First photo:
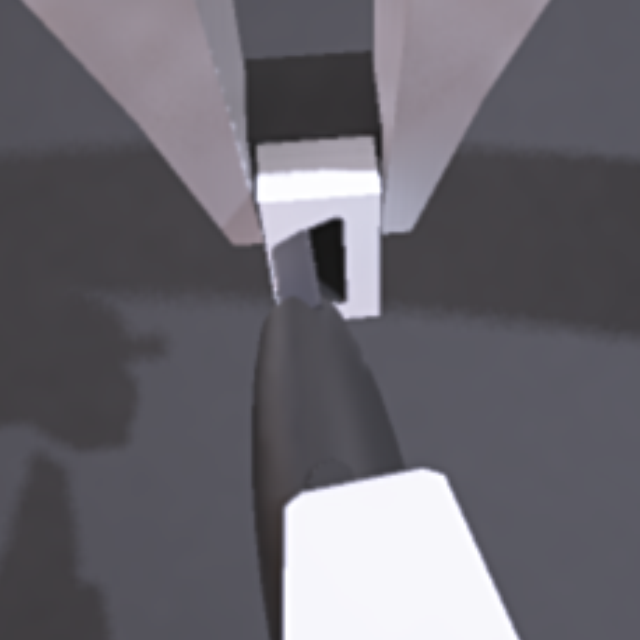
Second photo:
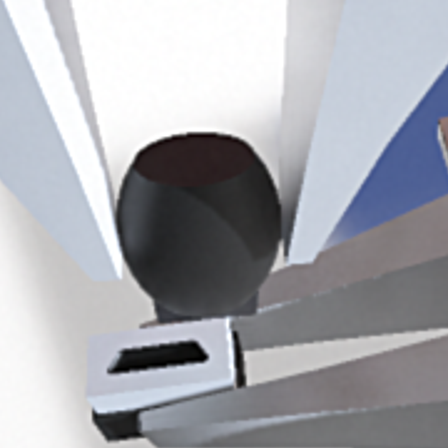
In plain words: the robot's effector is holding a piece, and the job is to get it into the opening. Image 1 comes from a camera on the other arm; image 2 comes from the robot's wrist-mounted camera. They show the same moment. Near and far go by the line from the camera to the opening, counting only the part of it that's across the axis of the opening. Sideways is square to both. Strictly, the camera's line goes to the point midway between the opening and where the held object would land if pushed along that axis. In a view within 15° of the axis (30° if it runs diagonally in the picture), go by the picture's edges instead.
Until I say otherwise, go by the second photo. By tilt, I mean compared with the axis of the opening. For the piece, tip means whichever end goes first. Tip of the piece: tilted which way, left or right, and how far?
5° to the left
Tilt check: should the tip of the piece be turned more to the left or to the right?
right
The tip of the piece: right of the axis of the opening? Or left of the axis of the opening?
Right
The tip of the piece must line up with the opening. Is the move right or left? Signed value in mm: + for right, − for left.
-15
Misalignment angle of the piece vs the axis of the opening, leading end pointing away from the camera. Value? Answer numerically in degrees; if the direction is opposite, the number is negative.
7
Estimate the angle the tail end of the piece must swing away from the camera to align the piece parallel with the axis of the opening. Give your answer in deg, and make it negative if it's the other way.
7
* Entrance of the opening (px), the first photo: (325, 264)
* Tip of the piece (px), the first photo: (295, 286)
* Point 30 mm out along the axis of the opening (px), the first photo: (340, 455)
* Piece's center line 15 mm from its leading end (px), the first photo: (312, 384)
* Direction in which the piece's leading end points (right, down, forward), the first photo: [-0.19, -0.72, 0.67]
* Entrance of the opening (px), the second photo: (157, 356)
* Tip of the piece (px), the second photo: (207, 310)
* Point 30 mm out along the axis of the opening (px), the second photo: (128, 294)
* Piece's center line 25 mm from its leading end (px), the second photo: (202, 260)
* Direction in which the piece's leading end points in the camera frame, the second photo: [-0.01, 0.51, 0.86]
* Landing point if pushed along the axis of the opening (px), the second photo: (214, 333)
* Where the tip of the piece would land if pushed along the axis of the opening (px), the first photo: (291, 213)
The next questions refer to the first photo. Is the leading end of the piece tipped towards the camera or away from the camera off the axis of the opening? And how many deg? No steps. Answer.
7° away
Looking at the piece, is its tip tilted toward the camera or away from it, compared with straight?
away
